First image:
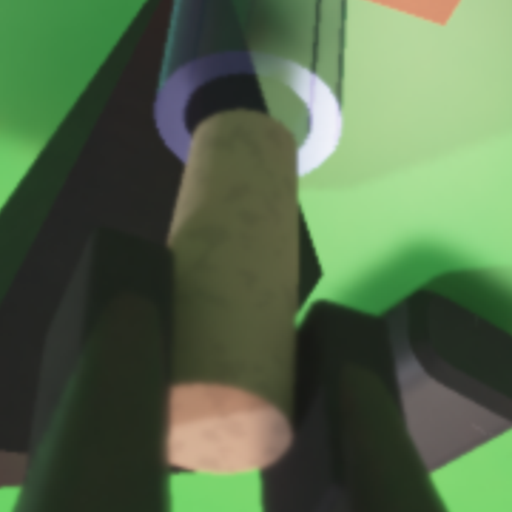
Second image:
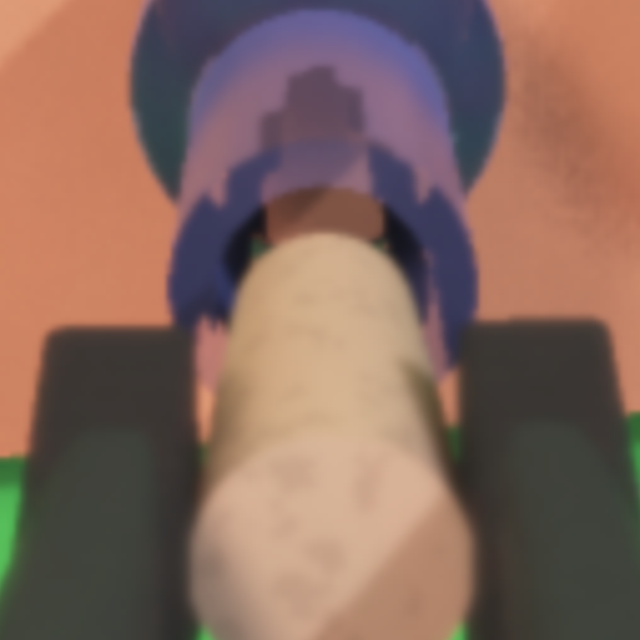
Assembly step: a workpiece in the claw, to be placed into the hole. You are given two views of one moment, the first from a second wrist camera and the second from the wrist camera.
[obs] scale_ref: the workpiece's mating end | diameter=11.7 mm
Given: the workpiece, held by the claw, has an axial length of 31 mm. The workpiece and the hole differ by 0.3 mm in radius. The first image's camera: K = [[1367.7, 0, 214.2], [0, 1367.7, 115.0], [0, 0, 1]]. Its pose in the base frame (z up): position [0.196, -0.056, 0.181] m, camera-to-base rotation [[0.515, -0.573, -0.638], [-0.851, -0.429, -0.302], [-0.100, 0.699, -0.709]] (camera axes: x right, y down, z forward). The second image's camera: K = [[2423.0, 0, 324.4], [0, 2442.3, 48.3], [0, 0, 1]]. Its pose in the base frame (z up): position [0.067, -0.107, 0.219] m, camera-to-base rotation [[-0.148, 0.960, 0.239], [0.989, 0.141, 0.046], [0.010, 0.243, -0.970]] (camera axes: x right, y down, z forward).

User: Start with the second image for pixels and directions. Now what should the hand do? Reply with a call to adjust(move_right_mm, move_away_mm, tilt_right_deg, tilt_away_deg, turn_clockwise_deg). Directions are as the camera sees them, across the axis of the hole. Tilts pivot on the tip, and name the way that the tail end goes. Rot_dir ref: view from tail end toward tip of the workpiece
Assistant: adjust(0.0, -0.3, 0, 0, 0)
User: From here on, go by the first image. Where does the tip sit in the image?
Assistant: [244, 148]
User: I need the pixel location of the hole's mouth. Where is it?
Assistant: [247, 120]
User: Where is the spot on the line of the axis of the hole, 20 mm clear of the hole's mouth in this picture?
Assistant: [228, 284]
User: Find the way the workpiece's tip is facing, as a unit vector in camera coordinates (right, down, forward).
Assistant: [0.10, -0.70, 0.71]
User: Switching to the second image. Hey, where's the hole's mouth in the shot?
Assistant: [323, 290]
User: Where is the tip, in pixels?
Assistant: [324, 319]
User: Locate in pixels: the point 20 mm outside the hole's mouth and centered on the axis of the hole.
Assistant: [327, 428]
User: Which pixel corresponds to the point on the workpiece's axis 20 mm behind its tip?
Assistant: [328, 467]
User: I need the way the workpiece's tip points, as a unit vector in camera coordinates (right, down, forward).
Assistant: [-0.01, -0.24, 0.97]
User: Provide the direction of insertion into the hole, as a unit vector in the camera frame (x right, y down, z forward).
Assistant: [-0.01, -0.24, 0.97]
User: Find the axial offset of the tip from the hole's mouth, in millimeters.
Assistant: 4.0
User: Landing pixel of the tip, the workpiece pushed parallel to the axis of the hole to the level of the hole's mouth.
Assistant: [323, 294]
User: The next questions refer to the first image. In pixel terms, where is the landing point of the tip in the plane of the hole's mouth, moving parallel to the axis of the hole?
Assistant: [248, 118]
